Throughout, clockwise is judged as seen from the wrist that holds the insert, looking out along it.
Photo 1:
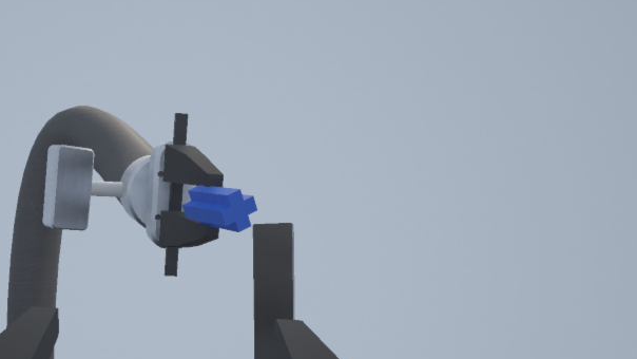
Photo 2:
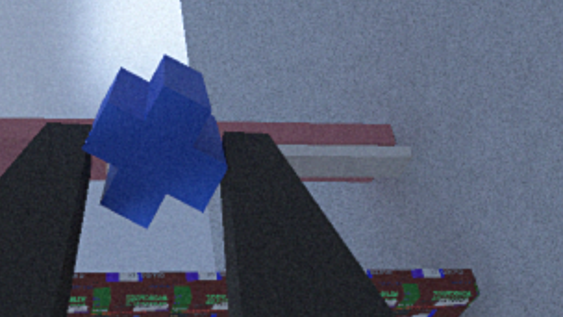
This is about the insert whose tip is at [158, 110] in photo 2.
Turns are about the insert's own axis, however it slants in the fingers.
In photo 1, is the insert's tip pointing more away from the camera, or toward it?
toward
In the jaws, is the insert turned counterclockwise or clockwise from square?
clockwise
